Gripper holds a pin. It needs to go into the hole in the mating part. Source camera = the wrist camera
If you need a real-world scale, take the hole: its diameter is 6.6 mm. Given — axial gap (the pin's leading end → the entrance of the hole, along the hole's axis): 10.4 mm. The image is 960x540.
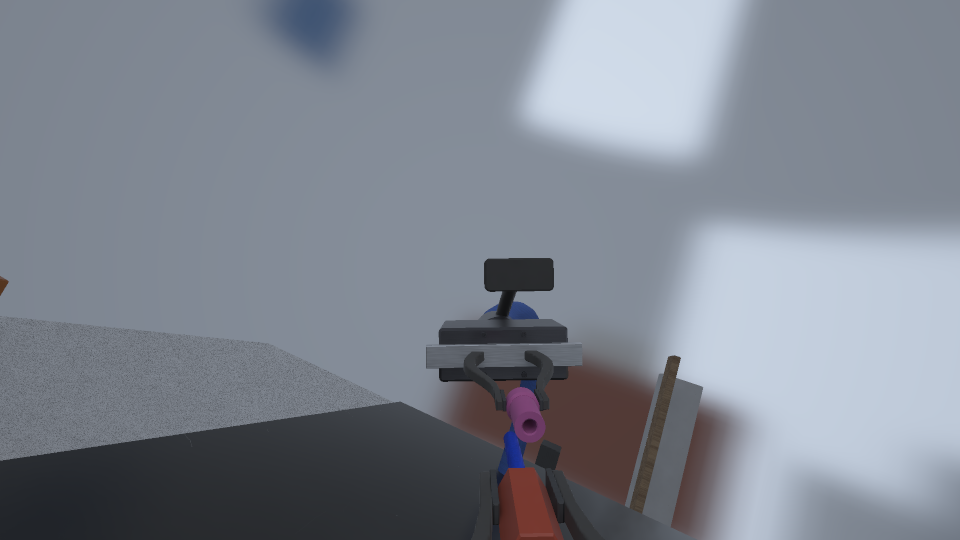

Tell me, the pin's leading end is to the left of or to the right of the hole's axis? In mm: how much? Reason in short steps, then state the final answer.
Tip at x=510, y=438, hole at x=529, y=427
Gap along the axis ≈ 10.4 mm
Pushed straight in, it lands at x=508, y=428
Its miss has a component of 21.1 px left
Scale that way ≈ 2.19 px/mm
Offset = 21.1 / 2.19 = 9.6 mm
Answer: left, 9.6 mm

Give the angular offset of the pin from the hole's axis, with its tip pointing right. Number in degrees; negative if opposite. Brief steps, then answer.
Tip at x=510, y=438
50 mm back along its center line: x=526, y=514
If it were straight, that would be at x=527, y=516
The difference has a component of 0.8 px left
At about 3.45 px/mm, that's 0.8 / 3.45 = 0.2 mm
Its tail end leans asin(0.2 / 50) = 0° that way
Answer: 0

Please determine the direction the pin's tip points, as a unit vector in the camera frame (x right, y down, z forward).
[-0.01, 0.02, 1.00]

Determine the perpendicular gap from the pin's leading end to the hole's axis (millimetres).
9.9 mm
